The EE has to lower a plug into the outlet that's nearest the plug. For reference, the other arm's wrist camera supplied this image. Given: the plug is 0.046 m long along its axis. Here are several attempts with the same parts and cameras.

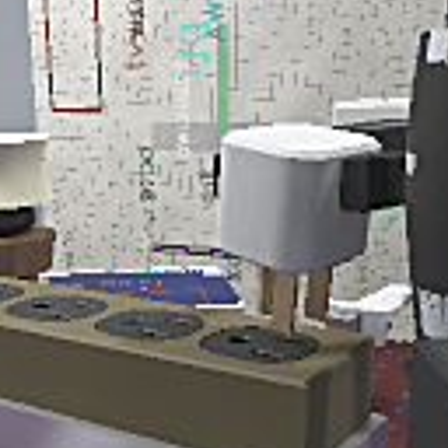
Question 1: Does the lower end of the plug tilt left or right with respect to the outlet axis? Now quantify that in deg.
Left, 4 degrees

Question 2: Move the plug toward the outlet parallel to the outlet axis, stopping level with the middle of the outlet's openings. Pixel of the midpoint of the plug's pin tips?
(282, 341)

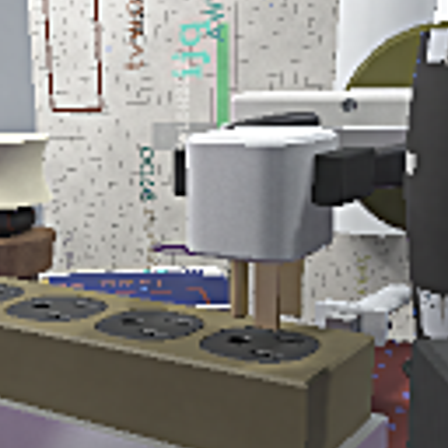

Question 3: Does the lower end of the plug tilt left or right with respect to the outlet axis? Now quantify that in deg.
0 degrees

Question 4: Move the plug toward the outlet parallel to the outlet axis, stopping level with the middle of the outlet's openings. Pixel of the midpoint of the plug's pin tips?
(259, 343)

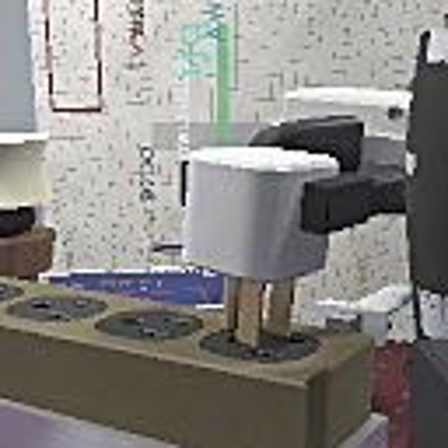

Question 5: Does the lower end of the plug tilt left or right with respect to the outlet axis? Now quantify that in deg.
Left, 5 degrees

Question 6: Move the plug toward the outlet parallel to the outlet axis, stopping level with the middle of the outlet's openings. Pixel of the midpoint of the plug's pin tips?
(247, 337)

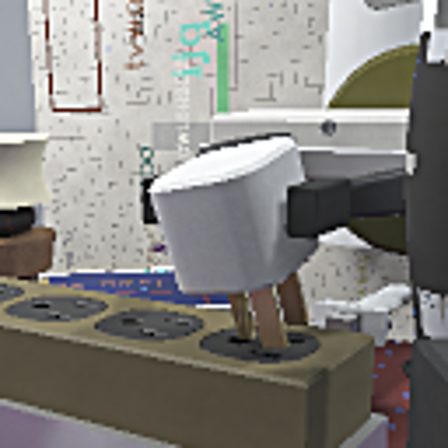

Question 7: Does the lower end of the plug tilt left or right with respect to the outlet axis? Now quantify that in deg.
Right, 15 degrees

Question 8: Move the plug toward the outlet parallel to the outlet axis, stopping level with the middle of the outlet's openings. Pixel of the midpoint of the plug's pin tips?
(268, 345)

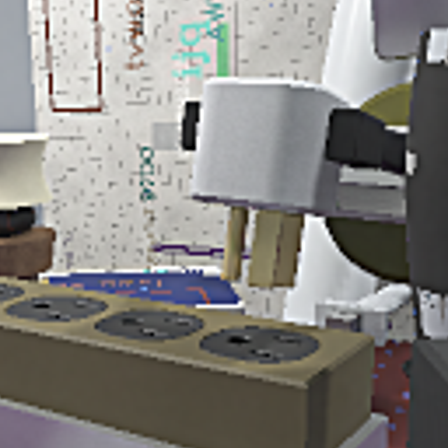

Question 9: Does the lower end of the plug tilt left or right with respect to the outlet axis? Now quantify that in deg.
Left, 7 degrees

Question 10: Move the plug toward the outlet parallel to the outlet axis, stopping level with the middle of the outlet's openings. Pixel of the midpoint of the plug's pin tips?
(251, 349)

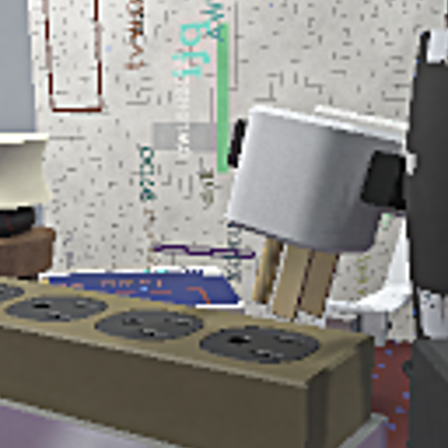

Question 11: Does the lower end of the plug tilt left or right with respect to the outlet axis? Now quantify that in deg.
Left, 13 degrees

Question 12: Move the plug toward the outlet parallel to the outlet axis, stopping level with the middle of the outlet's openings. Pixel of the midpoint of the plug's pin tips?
(278, 348)
